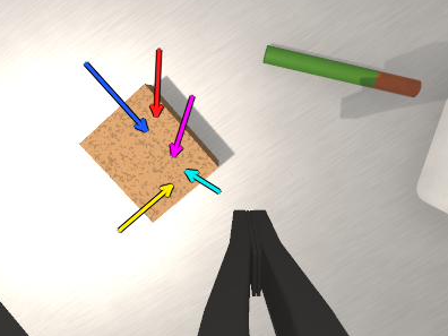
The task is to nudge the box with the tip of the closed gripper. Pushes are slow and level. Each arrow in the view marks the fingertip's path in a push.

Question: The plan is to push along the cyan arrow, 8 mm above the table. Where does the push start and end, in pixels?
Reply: From (218, 191) to (187, 171)

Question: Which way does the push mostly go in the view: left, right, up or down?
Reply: left

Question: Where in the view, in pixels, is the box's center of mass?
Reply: (152, 152)

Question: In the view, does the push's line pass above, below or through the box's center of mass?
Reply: Through it

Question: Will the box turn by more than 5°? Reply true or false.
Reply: false
